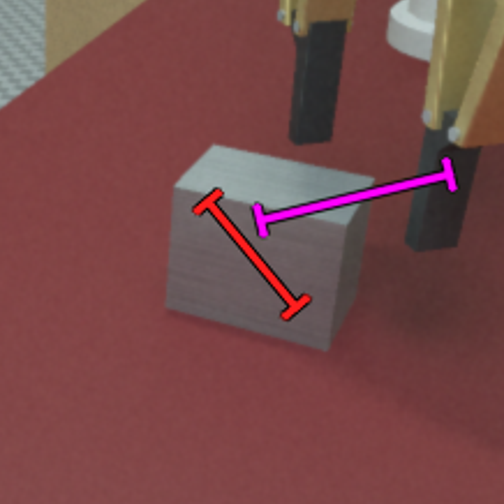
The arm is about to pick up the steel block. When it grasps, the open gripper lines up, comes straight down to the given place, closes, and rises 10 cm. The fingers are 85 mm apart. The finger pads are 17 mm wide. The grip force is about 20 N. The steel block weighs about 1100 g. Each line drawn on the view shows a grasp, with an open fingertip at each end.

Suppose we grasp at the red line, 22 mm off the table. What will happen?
It swings in the fingers, since they grip too far from its center of mass.
